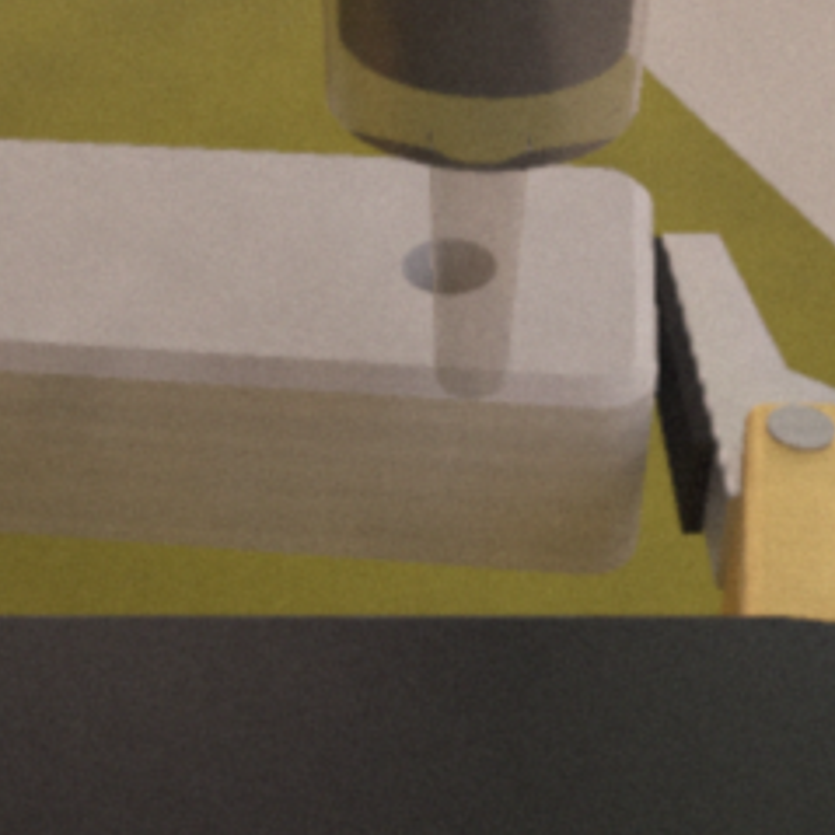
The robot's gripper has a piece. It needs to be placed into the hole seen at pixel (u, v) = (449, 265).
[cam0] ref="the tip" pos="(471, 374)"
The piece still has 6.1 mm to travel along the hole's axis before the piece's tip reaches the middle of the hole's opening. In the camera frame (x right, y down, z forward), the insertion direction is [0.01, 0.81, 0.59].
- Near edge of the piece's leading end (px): (471, 399)
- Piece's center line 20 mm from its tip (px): (481, 95)
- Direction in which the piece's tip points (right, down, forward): [-0.02, 0.78, 0.62]
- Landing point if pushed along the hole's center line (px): (471, 445)

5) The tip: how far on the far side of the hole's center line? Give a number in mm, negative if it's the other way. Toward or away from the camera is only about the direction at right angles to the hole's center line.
-20

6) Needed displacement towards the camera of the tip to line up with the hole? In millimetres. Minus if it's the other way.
-20

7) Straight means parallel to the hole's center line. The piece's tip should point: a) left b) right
b

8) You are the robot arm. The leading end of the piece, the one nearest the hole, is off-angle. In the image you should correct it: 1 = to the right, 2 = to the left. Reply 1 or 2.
1

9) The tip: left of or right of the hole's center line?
Right

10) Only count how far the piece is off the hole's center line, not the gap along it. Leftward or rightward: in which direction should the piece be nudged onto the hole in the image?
Leftward

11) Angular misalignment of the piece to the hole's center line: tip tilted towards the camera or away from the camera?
Away
